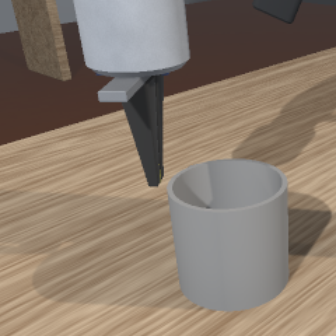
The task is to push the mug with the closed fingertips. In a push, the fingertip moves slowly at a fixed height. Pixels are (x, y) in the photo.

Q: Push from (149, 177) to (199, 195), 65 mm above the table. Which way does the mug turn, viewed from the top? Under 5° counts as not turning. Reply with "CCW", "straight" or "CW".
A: CCW
